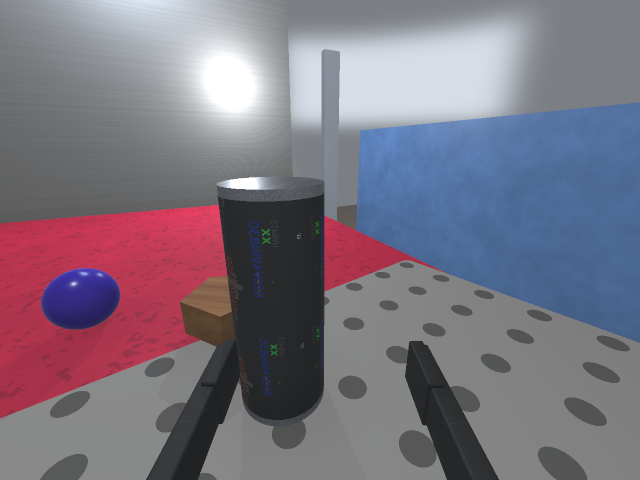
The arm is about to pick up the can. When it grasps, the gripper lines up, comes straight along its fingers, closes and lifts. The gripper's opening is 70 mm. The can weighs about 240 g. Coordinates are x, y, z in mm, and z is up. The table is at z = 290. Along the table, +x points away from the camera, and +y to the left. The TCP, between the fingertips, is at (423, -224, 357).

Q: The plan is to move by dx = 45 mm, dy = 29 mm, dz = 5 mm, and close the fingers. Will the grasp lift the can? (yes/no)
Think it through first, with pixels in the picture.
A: Open fingertips: (208, 292) and (331, 292)
Their height above the table: 72 mm
Way in: clear.
The fingers overlap it by 24 mm from their tips.
Width at the pads: 52 mm
Once gripped, the pads press on it about 10° from head-on.
Weight: about 240 g
Center of mass: (278, 298)
The pads can hold that.
Answer: yes
